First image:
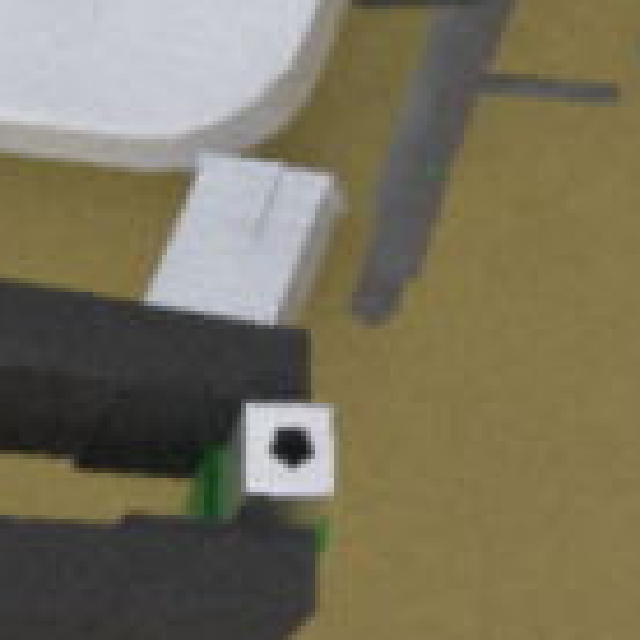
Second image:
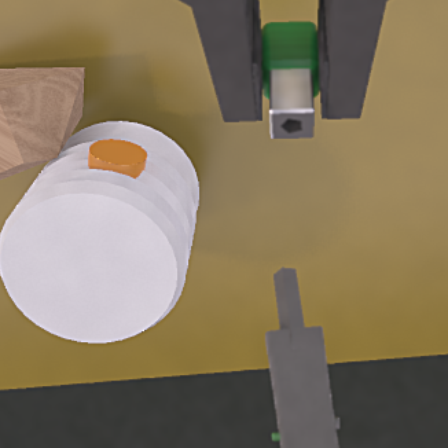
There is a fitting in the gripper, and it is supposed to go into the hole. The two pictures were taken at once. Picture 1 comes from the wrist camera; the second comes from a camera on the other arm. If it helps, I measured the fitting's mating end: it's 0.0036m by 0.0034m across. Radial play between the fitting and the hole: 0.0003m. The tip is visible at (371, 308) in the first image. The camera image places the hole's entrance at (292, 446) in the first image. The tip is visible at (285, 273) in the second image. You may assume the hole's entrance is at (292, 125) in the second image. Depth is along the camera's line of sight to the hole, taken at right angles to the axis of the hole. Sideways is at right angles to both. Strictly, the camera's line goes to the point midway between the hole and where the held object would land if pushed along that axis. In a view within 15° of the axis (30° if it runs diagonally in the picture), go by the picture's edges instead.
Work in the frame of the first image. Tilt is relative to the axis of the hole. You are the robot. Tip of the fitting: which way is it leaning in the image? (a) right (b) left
a

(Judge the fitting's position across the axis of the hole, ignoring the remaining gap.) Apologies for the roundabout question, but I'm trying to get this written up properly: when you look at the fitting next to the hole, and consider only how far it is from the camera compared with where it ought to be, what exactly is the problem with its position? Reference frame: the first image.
It's too close to the camera

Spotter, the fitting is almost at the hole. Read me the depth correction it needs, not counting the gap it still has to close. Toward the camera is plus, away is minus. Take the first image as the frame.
-1.5 mm

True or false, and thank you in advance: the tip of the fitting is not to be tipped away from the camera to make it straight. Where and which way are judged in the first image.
False

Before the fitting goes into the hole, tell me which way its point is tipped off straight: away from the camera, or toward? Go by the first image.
Toward

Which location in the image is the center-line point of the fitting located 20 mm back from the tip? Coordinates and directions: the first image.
(423, 150)

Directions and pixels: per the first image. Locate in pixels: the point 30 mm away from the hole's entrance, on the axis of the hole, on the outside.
(372, 288)

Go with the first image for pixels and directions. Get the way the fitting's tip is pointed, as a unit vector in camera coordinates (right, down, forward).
[-0.23, 0.63, 0.74]

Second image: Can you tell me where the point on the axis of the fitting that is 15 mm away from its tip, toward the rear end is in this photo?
(298, 369)

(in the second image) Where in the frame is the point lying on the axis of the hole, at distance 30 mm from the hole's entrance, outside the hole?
(296, 273)

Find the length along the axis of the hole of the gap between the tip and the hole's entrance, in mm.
29.9

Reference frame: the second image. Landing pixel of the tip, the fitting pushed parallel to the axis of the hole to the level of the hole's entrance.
(283, 125)

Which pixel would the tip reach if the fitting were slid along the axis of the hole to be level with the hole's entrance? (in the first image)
(291, 464)

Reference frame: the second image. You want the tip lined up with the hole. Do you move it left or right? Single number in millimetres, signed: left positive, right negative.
-1.6
